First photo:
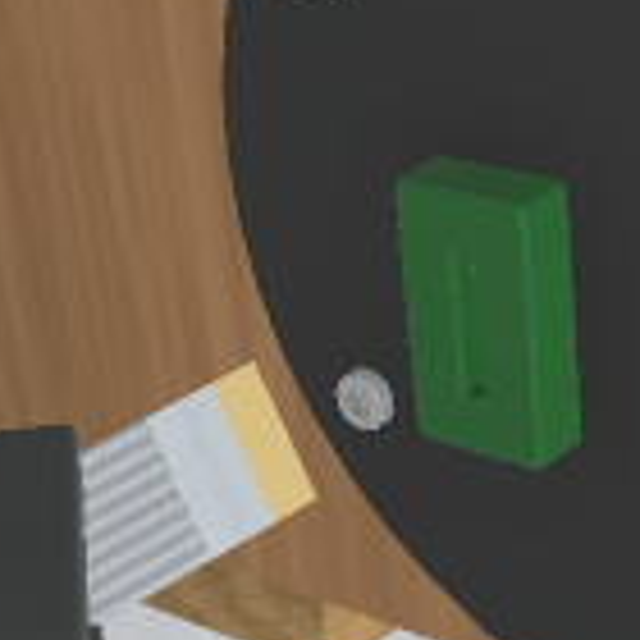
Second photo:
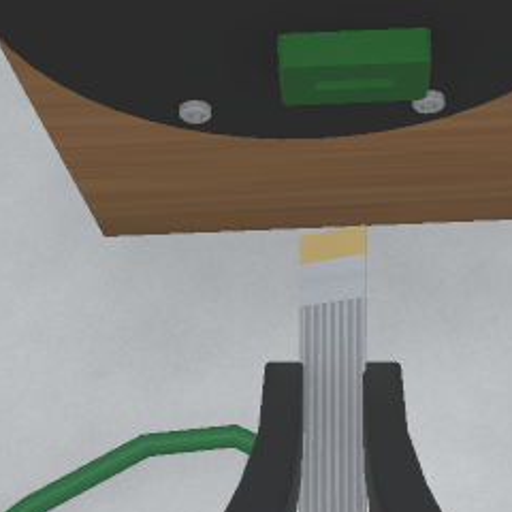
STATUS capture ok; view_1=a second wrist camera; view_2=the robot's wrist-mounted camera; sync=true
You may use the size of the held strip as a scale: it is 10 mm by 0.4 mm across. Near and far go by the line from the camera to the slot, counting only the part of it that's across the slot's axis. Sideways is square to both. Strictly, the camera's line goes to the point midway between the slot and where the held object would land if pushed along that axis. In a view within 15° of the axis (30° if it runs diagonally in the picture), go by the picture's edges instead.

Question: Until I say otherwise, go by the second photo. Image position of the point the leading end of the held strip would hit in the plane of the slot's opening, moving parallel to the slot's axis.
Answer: (325, 73)
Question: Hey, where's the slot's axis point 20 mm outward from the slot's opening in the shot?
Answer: (361, 214)
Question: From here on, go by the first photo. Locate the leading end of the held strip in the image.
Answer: (283, 430)
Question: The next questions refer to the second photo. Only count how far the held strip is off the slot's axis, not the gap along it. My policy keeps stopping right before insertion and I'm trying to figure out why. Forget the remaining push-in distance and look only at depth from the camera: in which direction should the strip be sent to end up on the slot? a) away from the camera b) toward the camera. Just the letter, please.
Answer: a
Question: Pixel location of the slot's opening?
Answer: (354, 84)
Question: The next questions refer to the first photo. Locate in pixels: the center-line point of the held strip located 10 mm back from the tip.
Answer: (175, 490)
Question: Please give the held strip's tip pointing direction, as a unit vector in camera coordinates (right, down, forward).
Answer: [0.74, -0.42, 0.52]
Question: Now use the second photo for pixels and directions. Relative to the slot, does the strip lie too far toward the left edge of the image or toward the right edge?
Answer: It lies too far toward the left edge.
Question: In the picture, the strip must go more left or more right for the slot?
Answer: More right
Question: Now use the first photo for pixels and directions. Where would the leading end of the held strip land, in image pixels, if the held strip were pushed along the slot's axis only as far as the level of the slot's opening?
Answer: (499, 286)
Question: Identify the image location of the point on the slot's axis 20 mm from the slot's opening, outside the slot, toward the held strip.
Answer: (288, 448)
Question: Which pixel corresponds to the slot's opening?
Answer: (466, 328)
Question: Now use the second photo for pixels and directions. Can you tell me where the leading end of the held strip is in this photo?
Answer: (332, 231)
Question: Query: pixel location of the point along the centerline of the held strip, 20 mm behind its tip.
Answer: (332, 375)
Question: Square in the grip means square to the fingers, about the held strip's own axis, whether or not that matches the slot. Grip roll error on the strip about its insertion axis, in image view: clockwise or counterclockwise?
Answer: counterclockwise
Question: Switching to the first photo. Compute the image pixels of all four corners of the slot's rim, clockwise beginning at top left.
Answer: (451, 255), (470, 260), (482, 399), (463, 394)
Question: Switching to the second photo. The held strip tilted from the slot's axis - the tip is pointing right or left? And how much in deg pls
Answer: 2.3° right
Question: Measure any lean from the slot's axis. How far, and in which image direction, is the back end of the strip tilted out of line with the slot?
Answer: 2.3° to the left
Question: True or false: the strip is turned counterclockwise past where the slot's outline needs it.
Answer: True
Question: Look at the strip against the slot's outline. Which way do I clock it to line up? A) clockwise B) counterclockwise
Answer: A
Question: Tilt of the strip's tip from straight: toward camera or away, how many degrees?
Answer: Toward, 2.7°
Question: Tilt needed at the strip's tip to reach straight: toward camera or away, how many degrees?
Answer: Away, 2.7°
